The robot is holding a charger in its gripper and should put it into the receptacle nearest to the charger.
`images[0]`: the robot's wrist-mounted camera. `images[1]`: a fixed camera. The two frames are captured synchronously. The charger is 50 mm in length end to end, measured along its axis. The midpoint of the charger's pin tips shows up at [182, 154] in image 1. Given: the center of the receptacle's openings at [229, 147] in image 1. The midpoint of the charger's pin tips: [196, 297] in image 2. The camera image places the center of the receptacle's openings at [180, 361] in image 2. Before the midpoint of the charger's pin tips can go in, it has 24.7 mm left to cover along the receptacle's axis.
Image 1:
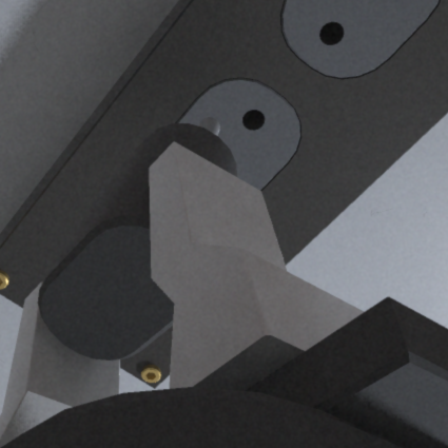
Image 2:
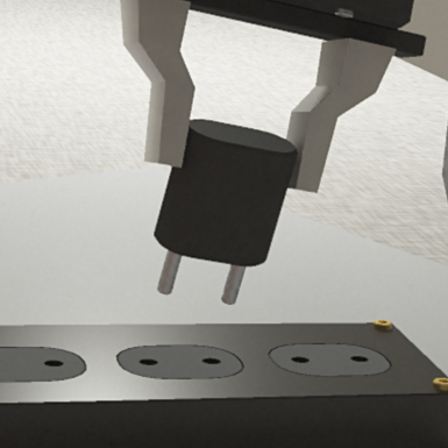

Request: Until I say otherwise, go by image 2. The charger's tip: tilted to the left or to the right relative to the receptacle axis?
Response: Left
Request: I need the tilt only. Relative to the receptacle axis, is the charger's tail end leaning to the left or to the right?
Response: Right
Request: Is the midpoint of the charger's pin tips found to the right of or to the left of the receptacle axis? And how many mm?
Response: Right, 3.2 mm
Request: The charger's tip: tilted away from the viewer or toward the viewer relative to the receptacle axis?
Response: Away
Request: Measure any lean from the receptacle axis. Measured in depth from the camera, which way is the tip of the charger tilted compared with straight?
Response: Away from the camera
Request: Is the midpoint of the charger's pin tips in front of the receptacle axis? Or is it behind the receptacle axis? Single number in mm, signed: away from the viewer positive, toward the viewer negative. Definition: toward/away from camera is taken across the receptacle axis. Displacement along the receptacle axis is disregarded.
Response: -14.7
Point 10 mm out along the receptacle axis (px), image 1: [231, 164]
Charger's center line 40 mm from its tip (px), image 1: [132, 261]
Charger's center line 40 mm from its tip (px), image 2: [232, 167]
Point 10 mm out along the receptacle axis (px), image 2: [182, 329]
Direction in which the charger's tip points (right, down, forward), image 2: [-0.29, 0.91, 0.31]
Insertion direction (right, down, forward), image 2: [-0.10, 0.96, 0.25]
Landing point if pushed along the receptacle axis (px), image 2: [190, 379]
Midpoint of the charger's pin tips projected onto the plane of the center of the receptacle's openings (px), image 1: [183, 112]
